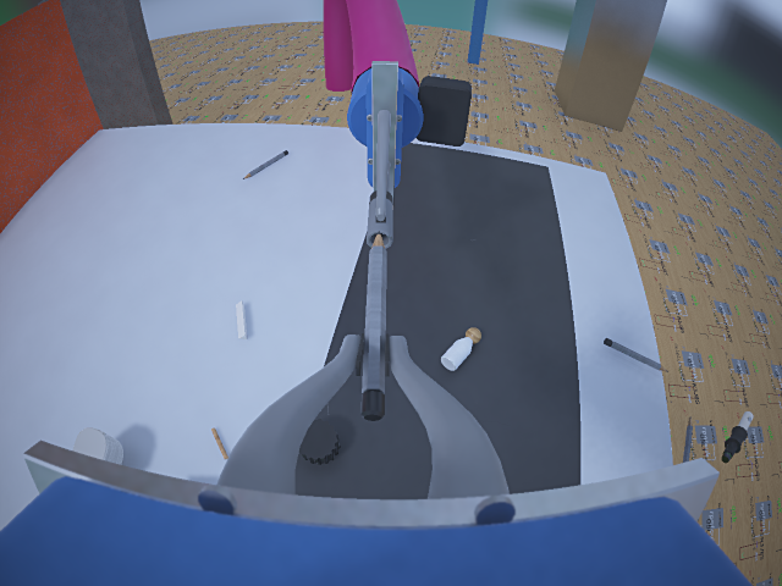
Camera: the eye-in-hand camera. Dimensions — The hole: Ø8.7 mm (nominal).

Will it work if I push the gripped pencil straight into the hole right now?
Not yet. Move the gripped pencil 10 mm farther from the camera. Then slide it straight in.
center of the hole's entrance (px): [379, 241]
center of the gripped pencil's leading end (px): [379, 231]
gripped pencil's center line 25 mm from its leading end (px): [377, 272]
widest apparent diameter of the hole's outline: 18 px
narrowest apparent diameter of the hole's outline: 13 px
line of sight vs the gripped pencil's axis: 41°
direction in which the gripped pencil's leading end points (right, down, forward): [0.00, -0.76, 0.64]
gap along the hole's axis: 5 mm
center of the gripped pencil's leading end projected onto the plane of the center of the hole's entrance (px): [379, 225]
